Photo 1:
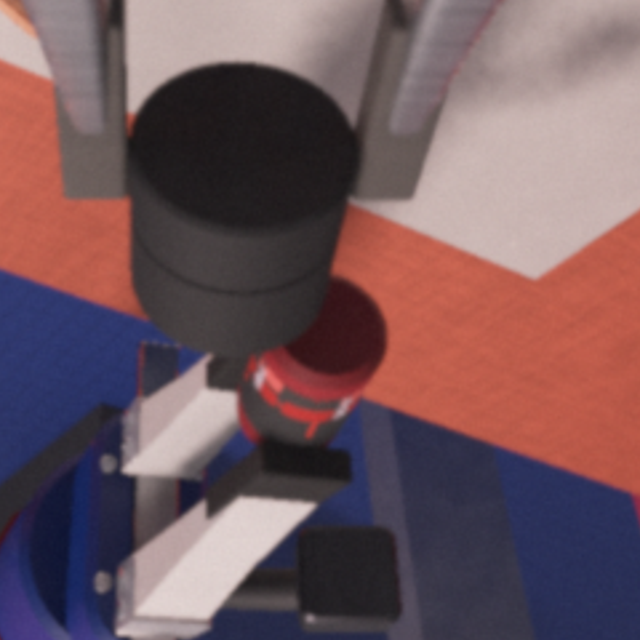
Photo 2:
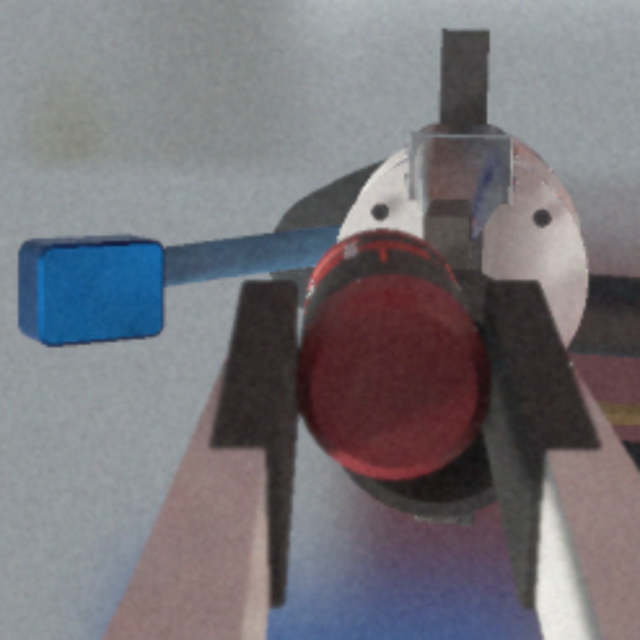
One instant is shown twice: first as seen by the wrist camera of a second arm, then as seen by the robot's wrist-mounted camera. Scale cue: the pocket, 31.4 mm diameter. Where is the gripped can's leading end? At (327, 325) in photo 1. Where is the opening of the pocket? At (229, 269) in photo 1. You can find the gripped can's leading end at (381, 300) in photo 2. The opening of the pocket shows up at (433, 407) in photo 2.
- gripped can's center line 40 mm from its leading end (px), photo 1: (291, 400)
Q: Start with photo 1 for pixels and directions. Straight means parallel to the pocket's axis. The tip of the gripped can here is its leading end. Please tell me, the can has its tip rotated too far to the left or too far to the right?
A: Too far to the right.
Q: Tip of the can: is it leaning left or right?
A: Right.
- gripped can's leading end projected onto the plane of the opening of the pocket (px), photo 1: (332, 307)
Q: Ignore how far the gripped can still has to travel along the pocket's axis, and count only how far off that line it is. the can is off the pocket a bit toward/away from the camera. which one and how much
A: toward, 4 mm
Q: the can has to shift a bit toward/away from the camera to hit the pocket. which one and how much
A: away, 4 mm
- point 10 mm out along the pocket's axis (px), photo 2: (430, 425)
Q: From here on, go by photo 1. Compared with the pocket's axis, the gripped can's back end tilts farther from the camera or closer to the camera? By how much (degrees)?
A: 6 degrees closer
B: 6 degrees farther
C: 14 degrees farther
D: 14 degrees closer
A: B
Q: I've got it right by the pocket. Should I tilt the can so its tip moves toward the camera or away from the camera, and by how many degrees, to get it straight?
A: Tip away from the camera, 6°
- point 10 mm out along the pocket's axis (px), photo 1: (225, 298)
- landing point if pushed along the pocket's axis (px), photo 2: (385, 293)
